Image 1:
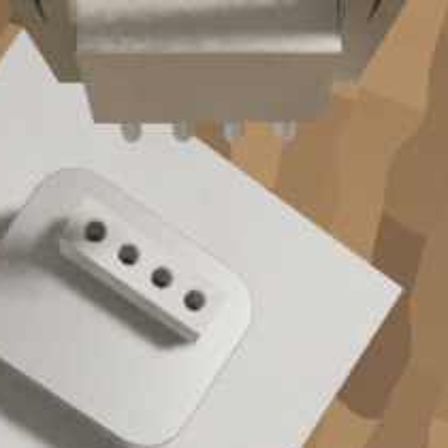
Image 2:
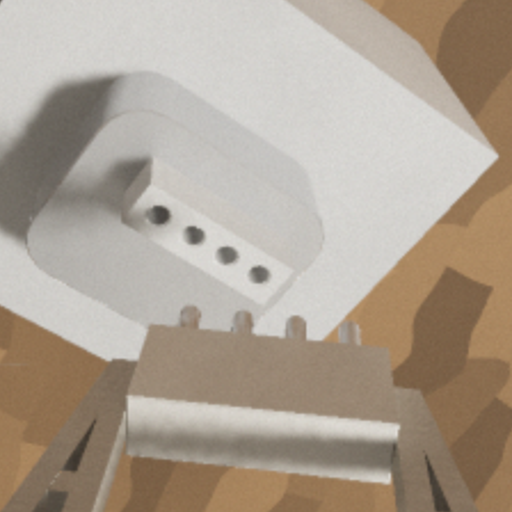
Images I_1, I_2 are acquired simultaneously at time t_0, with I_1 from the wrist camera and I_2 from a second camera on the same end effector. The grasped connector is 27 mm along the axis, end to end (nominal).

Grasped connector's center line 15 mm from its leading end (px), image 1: (207, 75)
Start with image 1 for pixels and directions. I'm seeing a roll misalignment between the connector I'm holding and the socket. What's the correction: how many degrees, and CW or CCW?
33° CW
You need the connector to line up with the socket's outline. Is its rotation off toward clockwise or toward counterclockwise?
It's off toward counterclockwise.
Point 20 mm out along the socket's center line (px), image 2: (211, 310)
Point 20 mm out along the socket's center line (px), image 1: (151, 234)
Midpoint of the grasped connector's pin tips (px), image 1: (208, 132)
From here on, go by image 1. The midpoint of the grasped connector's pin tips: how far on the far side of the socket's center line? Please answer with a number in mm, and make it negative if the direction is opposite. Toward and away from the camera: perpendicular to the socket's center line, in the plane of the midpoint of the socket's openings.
12.6
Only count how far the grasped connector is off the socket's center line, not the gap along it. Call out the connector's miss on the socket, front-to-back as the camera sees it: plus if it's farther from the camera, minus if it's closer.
+12.6 mm
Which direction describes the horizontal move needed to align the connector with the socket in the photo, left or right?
Left
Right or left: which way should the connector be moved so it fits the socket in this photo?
left
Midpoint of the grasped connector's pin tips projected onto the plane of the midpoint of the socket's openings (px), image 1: (183, 213)
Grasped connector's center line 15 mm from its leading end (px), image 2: (264, 381)
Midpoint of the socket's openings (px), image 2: (209, 247)
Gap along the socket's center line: 37.1 mm
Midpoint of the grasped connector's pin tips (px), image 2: (269, 321)
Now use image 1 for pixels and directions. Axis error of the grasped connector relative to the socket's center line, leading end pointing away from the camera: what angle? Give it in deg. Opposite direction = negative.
-3
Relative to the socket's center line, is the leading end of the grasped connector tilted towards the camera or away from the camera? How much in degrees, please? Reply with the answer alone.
3 degrees towards
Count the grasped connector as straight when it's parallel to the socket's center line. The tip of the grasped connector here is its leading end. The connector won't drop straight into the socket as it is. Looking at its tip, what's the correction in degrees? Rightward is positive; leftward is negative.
-9°
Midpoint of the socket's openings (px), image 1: (144, 265)
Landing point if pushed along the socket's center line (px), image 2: (253, 199)
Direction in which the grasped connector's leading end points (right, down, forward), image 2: [0.08, -0.35, 0.93]
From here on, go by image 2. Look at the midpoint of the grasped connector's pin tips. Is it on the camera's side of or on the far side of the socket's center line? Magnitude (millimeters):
9.8 mm to the camera's side
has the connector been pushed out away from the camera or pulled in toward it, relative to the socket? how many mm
pulled in toward the camera, 9.8 mm
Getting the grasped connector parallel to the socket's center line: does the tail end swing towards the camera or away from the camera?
Away
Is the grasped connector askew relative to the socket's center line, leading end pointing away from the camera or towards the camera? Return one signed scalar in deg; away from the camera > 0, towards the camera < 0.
6
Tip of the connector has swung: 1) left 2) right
2
